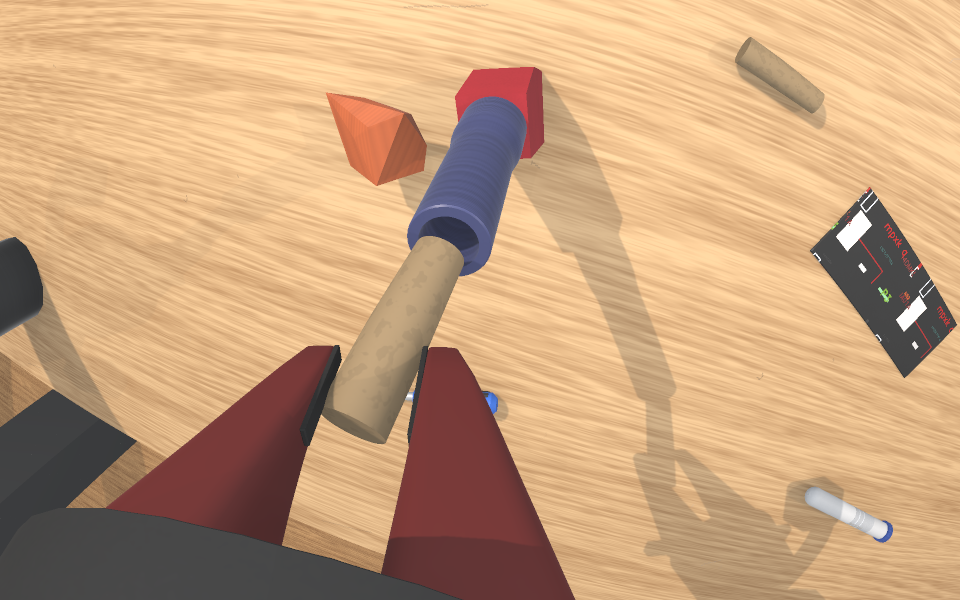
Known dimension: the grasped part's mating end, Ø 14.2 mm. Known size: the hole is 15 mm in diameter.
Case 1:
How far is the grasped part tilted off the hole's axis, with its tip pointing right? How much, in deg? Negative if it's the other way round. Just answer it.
6

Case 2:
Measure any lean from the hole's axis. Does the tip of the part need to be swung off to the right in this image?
No.

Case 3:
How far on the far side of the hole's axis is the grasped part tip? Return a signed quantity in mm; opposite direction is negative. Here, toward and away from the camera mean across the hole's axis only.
0.6

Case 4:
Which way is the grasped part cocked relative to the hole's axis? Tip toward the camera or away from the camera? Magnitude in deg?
toward, 19°

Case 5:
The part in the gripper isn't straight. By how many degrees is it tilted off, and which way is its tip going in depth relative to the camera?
19°, tip toward the camera
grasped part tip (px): (439, 254)
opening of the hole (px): (448, 243)
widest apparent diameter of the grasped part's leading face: 52 px
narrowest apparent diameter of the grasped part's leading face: 28 px
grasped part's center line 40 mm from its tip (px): (362, 403)
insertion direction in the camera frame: [0.16, -0.63, 0.76]
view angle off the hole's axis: 36°
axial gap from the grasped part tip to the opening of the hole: 4.4 mm
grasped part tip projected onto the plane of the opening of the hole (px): (444, 243)
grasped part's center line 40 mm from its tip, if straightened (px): (391, 382)
